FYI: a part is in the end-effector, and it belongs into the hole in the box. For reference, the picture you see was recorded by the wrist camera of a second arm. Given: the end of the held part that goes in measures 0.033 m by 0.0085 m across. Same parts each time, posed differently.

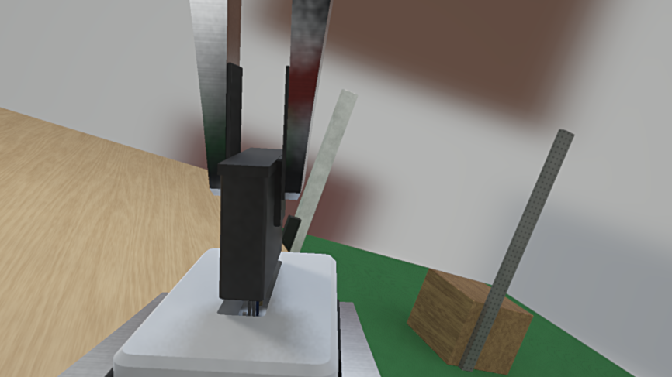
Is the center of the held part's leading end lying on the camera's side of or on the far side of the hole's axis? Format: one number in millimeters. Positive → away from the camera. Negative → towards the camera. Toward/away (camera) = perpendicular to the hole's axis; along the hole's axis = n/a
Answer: 0.0
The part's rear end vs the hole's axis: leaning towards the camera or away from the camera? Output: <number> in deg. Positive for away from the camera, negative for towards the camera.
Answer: 0
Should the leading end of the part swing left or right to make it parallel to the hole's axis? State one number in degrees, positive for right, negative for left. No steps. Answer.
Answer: 0
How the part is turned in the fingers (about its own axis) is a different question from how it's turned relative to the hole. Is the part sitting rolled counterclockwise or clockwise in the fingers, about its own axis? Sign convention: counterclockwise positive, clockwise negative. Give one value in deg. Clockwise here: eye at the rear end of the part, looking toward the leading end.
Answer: 0
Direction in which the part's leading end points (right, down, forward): [-0.05, 0.98, 0.17]

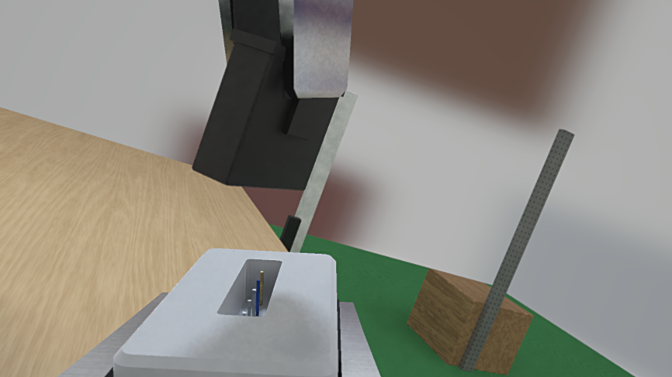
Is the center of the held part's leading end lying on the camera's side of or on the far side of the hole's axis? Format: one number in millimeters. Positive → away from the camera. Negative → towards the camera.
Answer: -2.9
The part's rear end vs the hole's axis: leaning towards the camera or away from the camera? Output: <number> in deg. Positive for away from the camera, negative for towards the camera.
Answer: 1
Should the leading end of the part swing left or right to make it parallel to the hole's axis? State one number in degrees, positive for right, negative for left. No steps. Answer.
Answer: 18
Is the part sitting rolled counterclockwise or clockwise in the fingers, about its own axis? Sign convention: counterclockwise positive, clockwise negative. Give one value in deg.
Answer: 30
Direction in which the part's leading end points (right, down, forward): [-0.35, 0.93, 0.11]

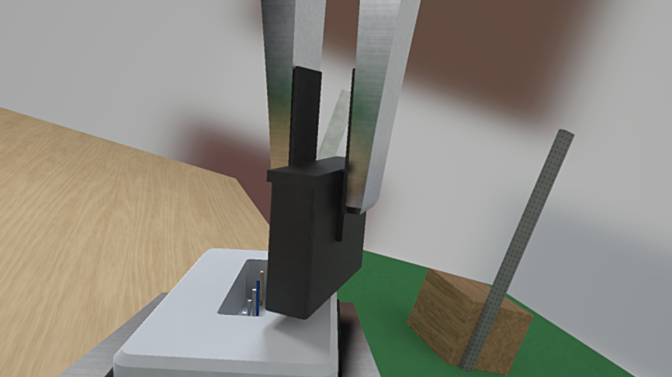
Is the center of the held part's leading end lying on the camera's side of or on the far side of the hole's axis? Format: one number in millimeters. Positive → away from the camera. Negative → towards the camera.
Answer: -7.0
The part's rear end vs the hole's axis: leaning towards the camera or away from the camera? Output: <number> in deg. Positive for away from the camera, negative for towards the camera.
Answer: 0
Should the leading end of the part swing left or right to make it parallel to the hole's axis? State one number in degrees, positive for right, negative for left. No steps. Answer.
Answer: 1
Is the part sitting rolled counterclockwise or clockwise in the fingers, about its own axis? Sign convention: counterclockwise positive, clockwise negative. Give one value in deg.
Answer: 0
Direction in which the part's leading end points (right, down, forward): [-0.07, 0.98, 0.17]
